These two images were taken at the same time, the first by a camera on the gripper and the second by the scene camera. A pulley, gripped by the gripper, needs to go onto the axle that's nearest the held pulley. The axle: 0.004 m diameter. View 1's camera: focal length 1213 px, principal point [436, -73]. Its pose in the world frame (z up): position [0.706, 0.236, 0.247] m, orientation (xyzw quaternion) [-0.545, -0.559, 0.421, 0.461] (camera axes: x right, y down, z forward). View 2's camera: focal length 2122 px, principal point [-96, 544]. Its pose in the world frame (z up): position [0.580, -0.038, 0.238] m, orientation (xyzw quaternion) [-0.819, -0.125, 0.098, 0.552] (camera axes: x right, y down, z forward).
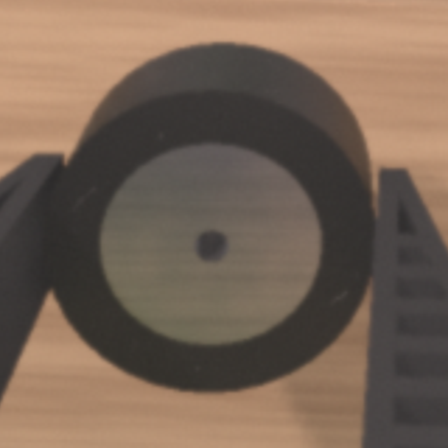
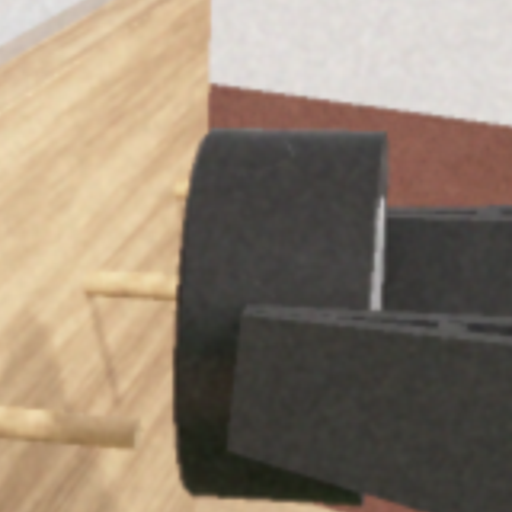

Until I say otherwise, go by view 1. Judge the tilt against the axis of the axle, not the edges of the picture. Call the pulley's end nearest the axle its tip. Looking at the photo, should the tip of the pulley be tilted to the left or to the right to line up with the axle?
To the right.
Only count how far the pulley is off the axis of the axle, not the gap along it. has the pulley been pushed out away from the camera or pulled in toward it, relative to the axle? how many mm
pulled in toward the camera, 15.3 mm
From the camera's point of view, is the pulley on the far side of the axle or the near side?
The near side
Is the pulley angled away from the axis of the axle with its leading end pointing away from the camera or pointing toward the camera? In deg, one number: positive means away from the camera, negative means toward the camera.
1
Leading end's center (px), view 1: [225, 180]
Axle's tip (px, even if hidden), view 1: [206, 248]
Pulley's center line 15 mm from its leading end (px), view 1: [215, 225]
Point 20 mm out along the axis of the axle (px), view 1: [183, 315]
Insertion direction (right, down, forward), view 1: [-0.02, -0.22, 0.98]
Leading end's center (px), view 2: [197, 313]
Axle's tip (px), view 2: [138, 434]
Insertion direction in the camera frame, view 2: [-0.95, -0.10, 0.30]
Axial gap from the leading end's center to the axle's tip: 6.3 mm
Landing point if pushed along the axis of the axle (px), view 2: [146, 310]
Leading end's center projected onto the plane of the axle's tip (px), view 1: [231, 163]
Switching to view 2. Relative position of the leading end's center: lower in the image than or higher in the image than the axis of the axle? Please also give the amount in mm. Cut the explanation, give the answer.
15.3 mm higher
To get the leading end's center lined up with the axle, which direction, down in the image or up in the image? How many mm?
15.3 mm down
